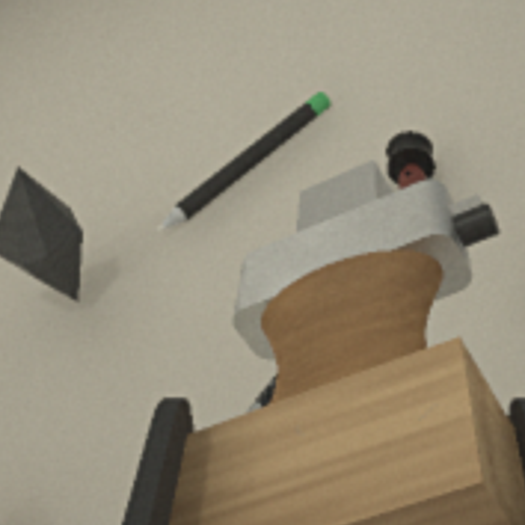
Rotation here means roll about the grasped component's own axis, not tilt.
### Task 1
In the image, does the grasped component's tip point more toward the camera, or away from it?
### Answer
away
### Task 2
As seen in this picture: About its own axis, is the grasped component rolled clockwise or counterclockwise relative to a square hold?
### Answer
counterclockwise
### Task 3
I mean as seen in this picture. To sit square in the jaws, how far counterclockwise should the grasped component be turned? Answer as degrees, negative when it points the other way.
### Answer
-27
